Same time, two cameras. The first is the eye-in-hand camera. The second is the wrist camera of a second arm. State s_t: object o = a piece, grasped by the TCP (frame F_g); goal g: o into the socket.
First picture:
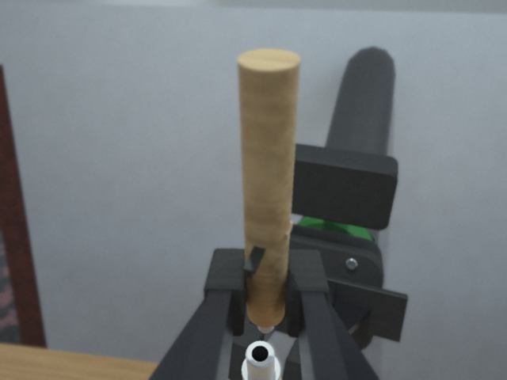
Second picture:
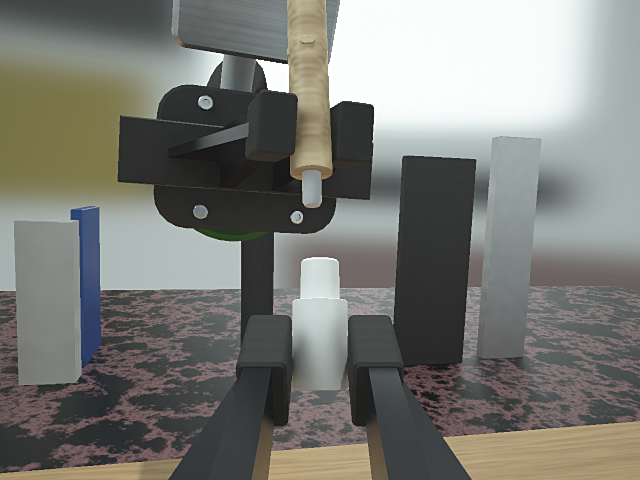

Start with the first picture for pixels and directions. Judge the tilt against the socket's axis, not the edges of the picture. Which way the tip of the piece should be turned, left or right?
It should be turned to the right.
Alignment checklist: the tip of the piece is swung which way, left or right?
left
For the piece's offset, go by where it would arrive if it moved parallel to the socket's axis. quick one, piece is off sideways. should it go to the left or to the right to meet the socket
to the left
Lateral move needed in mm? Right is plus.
-2 mm
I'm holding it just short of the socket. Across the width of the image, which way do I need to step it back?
To the left.
